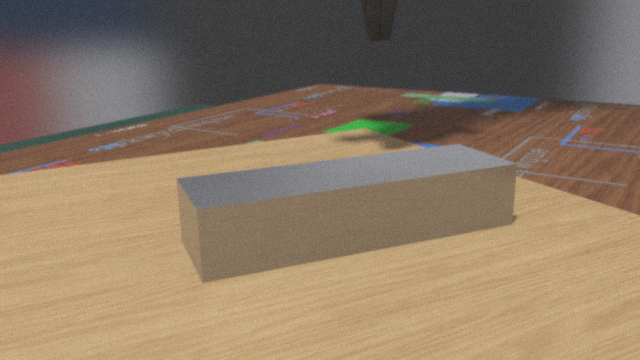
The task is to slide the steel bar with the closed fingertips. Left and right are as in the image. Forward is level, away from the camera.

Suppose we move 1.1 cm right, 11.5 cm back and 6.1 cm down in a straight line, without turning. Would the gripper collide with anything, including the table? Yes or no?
Yes
